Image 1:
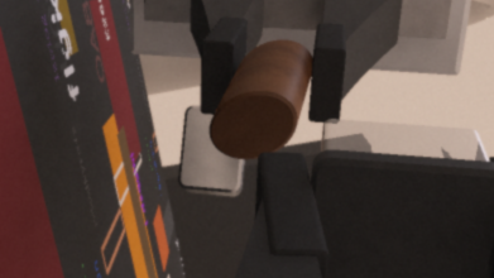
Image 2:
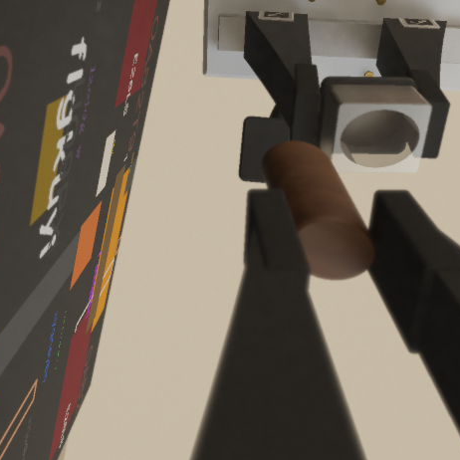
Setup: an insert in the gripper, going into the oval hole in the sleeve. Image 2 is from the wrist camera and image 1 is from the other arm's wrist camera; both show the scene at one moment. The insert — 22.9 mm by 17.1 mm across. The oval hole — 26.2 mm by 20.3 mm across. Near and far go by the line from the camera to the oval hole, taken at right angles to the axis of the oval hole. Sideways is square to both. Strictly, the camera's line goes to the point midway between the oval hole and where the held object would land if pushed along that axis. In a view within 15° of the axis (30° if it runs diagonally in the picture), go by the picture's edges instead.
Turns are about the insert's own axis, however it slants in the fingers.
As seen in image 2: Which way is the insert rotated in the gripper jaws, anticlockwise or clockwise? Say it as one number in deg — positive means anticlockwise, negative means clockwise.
-30

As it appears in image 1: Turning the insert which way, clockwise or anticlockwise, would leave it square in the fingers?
clockwise

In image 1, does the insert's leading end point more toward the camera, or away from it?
toward
